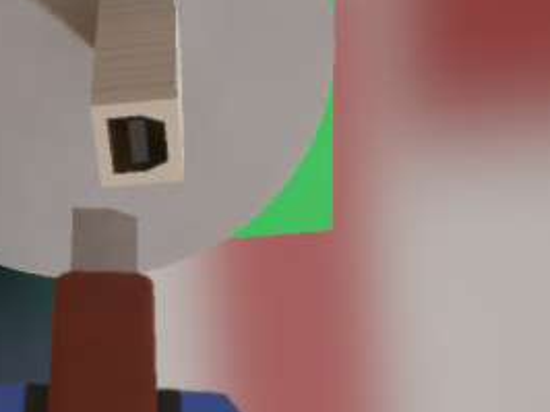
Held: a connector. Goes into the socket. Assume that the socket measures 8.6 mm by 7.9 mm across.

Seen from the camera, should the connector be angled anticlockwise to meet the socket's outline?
Yes
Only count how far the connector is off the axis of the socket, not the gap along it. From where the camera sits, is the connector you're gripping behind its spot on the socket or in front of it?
In front
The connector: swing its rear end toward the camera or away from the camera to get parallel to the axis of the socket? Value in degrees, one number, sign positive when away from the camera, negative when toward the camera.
-7
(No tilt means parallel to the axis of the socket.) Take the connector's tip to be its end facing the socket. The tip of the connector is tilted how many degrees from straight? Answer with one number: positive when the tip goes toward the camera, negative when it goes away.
+7°
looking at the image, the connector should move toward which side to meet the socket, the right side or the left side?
the right side
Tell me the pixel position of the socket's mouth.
[138, 144]
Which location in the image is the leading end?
[104, 234]
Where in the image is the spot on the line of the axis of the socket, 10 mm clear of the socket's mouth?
[137, 182]
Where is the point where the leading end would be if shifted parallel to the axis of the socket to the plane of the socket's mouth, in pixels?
[111, 106]
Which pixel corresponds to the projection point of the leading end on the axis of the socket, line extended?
[135, 274]
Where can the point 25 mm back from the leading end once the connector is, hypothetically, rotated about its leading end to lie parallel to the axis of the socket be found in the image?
[96, 372]
